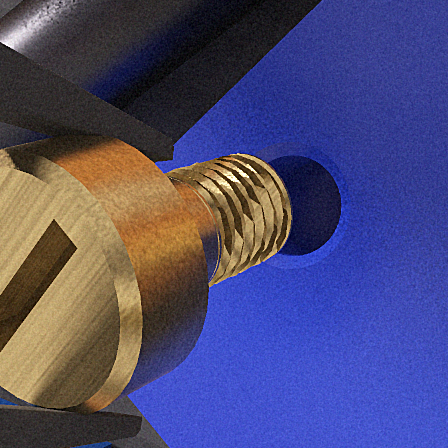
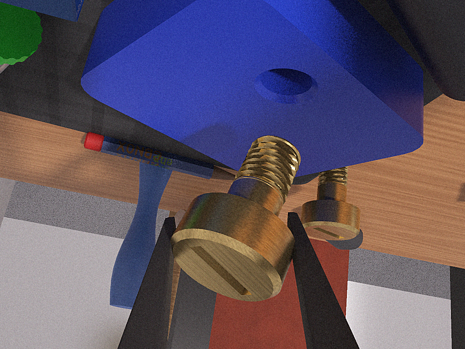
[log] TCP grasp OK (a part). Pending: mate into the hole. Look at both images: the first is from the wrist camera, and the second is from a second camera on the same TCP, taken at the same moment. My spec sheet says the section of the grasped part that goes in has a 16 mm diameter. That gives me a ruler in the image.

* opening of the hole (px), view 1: [289, 205]
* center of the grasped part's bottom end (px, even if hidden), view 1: [248, 207]
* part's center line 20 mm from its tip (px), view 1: [157, 241]
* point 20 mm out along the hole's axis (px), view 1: [250, 204]
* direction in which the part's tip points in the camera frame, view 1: [0.50, -0.32, 0.81]
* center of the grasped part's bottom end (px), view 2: [276, 152]
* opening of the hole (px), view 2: [285, 87]
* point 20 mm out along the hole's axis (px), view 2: [279, 143]
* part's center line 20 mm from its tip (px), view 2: [253, 203]
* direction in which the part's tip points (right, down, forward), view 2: [0.38, -0.72, 0.58]
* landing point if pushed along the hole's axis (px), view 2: [284, 88]
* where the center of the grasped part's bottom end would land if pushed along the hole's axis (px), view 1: [293, 208]
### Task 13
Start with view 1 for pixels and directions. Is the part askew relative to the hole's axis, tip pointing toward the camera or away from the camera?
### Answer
toward
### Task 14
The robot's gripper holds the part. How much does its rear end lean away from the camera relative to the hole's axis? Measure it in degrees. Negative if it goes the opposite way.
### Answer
17
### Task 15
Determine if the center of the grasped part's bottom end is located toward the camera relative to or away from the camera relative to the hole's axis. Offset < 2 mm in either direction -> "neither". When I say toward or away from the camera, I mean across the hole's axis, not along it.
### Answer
neither
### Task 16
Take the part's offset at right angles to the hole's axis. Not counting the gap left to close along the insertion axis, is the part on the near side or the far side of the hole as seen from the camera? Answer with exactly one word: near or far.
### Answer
near
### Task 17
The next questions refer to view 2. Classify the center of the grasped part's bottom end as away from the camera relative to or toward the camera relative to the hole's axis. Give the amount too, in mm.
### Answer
away, 0.7 mm
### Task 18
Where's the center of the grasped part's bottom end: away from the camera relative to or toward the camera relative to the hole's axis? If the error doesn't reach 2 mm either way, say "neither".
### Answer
neither
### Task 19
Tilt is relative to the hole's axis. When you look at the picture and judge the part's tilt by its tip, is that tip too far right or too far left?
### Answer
The tip is too far right.
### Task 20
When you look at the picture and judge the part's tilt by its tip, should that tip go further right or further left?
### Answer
The tip should go further left.
